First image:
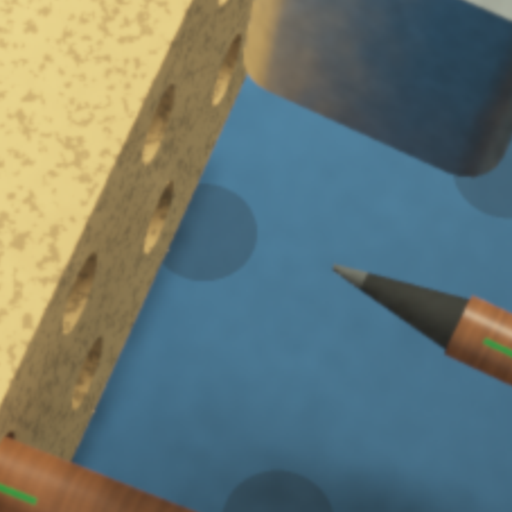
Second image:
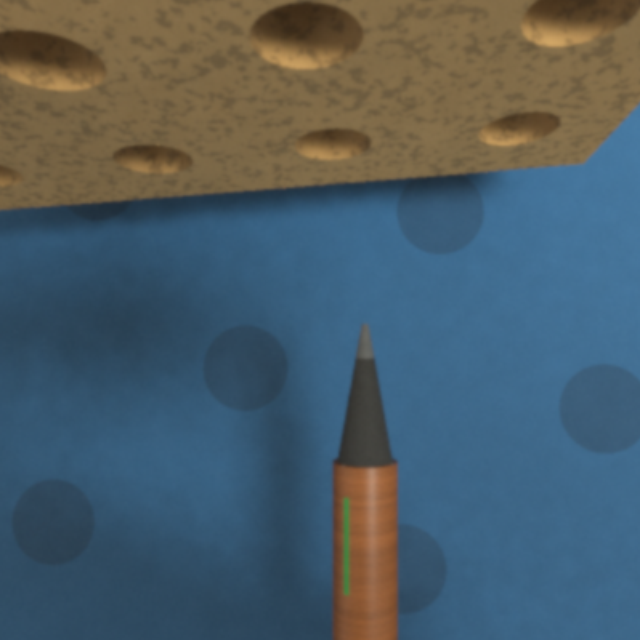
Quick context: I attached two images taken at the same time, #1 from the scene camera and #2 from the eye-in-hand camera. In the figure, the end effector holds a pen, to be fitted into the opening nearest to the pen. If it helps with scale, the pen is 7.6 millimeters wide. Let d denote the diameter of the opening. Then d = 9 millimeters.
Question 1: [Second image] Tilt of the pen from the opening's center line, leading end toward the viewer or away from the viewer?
Toward
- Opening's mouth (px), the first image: (159, 217)
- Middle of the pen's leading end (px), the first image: (333, 267)
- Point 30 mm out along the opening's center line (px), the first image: (398, 306)
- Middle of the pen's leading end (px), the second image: (365, 324)
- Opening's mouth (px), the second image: (333, 145)
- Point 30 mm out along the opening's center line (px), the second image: (348, 401)
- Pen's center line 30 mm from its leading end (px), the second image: (365, 580)
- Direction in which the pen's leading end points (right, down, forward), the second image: [0.00, -1.00, 0.00]
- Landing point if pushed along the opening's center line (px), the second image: (354, 147)
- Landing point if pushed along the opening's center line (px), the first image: (167, 205)

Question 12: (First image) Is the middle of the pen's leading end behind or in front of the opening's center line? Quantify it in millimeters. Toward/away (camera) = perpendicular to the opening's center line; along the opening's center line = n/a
Behind, 2 mm

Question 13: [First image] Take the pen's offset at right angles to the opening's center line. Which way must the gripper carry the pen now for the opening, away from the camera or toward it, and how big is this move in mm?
Toward the camera, 2 mm.
